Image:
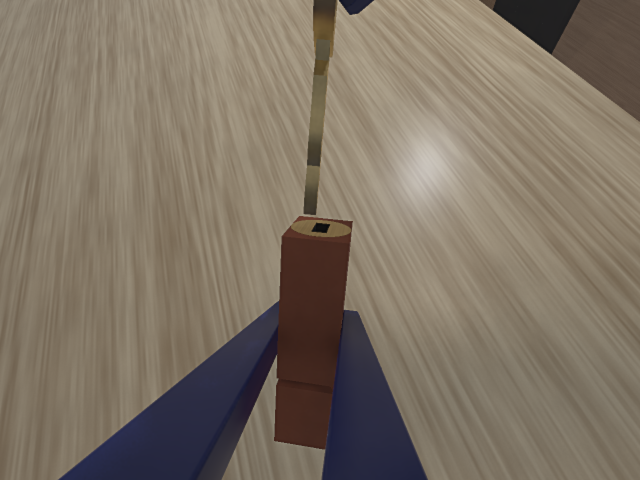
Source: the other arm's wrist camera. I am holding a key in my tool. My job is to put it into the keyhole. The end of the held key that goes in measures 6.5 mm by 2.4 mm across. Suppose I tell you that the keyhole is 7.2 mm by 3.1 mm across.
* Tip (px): (309, 214)
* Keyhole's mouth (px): (321, 227)
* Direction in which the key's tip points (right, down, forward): [-0.09, 0.99, 0.14]
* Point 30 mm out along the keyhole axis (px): (332, 66)
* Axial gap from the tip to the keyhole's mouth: 3.4 mm
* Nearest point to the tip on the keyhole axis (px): (322, 211)
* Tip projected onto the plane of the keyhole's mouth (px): (308, 230)

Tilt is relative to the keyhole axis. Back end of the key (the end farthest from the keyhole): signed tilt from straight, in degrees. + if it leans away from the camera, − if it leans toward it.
9.0°

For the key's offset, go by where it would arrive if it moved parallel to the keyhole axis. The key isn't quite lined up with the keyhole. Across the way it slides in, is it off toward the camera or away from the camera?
toward

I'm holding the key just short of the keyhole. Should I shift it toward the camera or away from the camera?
I should shift it away from the camera.

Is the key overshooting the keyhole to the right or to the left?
left

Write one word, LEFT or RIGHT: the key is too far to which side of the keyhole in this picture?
LEFT
